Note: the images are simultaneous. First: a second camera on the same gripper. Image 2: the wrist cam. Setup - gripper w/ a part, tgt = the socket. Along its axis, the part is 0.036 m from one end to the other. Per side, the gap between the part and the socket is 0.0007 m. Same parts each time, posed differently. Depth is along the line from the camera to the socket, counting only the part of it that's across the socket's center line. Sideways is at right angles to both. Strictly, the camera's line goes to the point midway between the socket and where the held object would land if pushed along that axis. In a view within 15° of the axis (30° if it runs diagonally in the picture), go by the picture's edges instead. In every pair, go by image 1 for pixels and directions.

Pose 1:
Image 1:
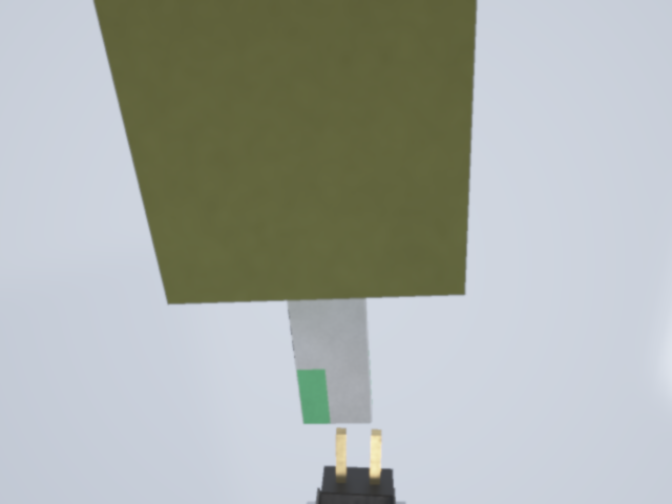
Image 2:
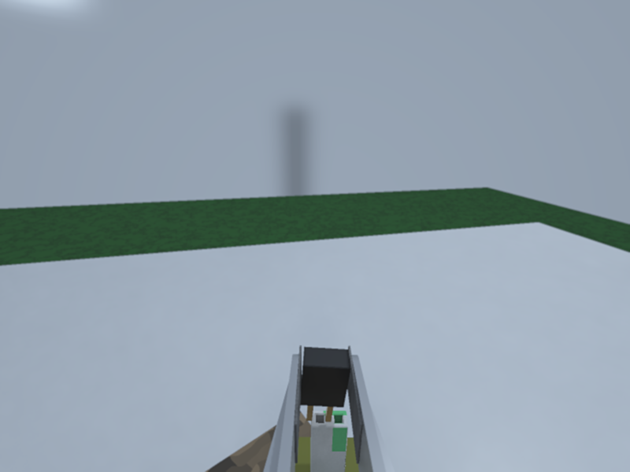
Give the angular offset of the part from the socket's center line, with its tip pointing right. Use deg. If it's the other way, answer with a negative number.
4.2
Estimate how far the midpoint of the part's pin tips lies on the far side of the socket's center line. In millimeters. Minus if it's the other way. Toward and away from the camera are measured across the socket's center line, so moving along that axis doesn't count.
-3.1
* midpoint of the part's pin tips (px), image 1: [358, 431]
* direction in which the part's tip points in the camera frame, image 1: [0.00, -0.93, -0.37]

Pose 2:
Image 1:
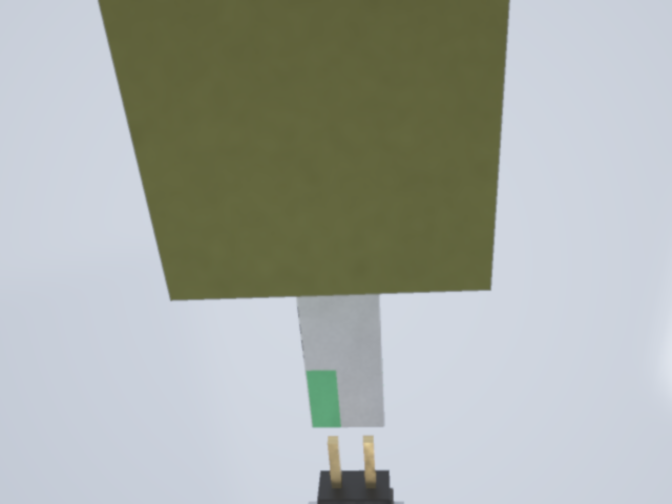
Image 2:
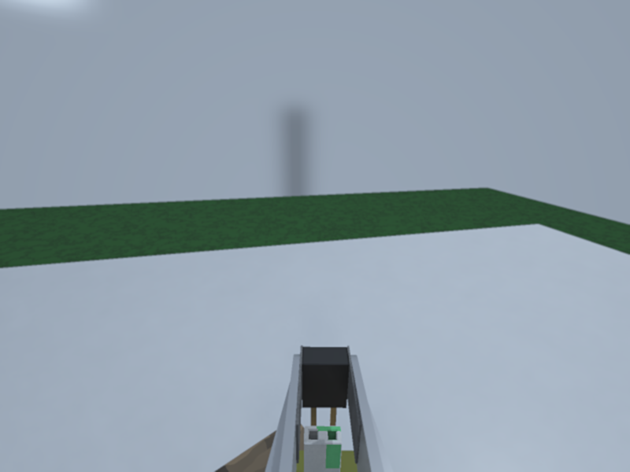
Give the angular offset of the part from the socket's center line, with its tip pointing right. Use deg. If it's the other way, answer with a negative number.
0.0
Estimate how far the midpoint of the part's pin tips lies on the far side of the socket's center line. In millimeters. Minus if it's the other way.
0.0
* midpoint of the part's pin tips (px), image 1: [350, 439]
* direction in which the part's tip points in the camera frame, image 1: [-0.07, -0.90, -0.44]

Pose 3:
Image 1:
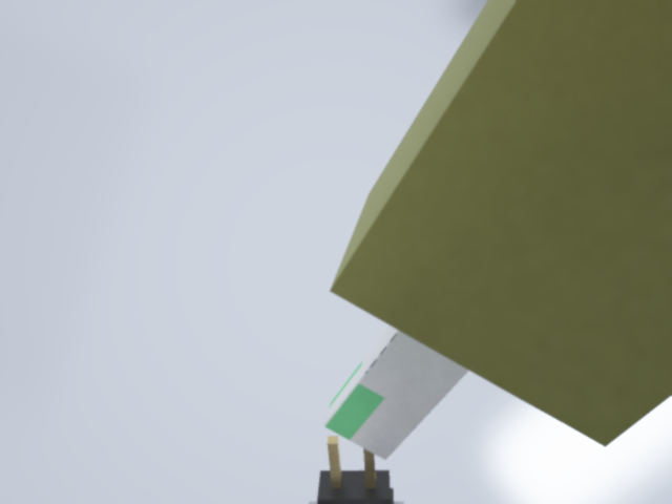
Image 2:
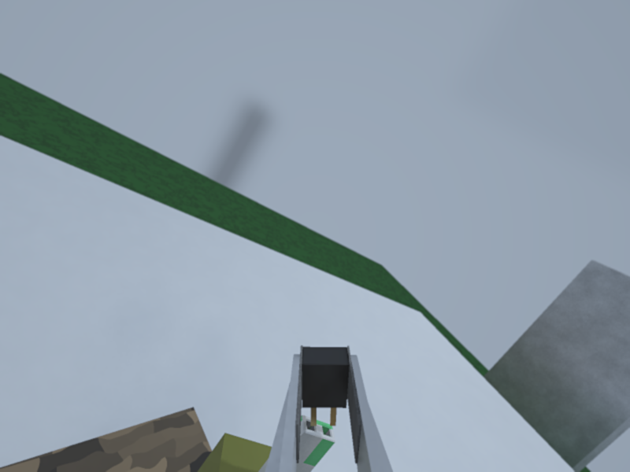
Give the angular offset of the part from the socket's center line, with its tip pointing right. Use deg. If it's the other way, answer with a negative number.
-31.0
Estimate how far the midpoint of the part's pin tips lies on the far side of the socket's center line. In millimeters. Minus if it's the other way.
-0.1
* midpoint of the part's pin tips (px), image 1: [350, 439]
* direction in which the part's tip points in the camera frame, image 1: [-0.07, -0.90, -0.44]

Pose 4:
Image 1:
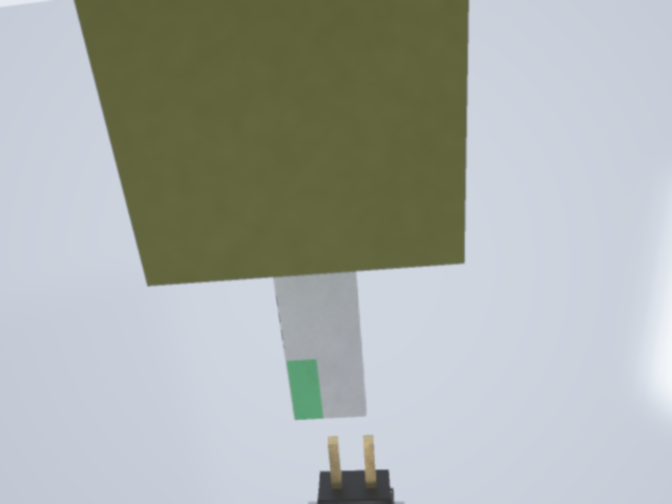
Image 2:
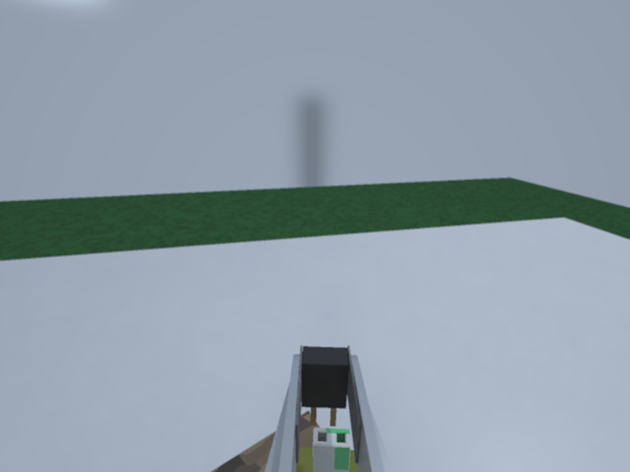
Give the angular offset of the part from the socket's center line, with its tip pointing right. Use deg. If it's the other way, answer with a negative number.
0.6
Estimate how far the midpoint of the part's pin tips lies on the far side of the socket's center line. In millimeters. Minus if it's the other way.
-0.6
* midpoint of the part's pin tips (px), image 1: [350, 439]
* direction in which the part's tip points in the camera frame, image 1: [-0.07, -0.90, -0.44]
